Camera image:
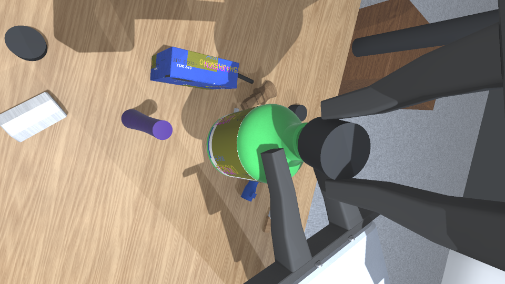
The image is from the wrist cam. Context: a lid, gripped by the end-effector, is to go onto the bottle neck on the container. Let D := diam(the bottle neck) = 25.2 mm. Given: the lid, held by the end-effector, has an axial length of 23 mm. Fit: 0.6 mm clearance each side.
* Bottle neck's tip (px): (308, 142)
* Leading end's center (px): (320, 142)
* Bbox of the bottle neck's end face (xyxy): [293, 123, 322, 161]
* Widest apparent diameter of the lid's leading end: 52 px
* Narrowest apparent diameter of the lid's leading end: 43 px
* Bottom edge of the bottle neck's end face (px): (309, 161)
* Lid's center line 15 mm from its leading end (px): (336, 148)
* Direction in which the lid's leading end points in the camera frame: [-0.33, -0.23, 0.92]
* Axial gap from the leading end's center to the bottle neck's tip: 12.3 mm
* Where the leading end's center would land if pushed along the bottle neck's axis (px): (305, 142)
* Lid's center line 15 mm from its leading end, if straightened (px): (341, 141)
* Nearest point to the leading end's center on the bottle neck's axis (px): (323, 141)
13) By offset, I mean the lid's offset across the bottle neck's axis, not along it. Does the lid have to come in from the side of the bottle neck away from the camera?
No
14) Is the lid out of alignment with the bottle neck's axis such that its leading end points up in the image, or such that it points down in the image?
Up
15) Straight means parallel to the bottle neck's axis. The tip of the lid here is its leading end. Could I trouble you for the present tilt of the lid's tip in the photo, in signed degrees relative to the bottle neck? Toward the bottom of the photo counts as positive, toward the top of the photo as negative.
-15°
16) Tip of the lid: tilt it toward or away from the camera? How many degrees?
Toward, 12°
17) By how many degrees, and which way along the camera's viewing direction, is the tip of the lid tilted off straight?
12° away from the camera
